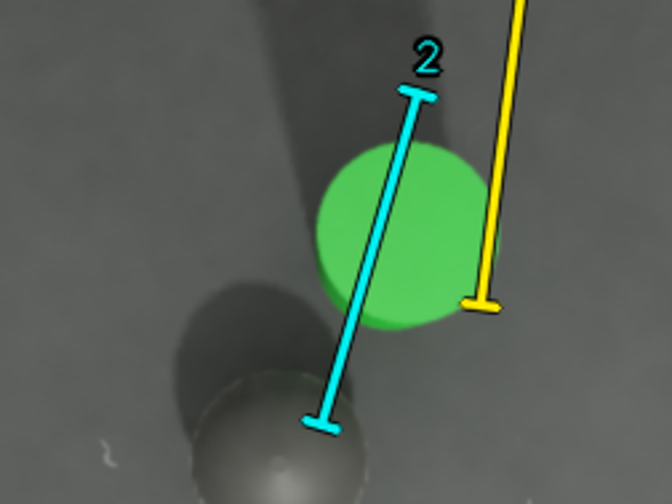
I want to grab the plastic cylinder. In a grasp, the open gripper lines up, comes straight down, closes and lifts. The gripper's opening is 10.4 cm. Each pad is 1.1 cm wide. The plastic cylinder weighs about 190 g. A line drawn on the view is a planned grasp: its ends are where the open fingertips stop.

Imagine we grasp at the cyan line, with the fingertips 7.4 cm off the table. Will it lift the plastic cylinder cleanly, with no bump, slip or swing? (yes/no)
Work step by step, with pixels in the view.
Open fingertips: (321, 425) and (417, 93)
Way in: clear.
The fingers overlap it by 3.1 cm from their tips.
Width at the pads: 5.0 cm
Once gripped, the pads press on it about 10° from head-on.
Weight: about 190 g
Center of mass: (398, 245), 0.8 cm horizontally from the middle of where it's gripped
The pads can hold that.
Answer: yes
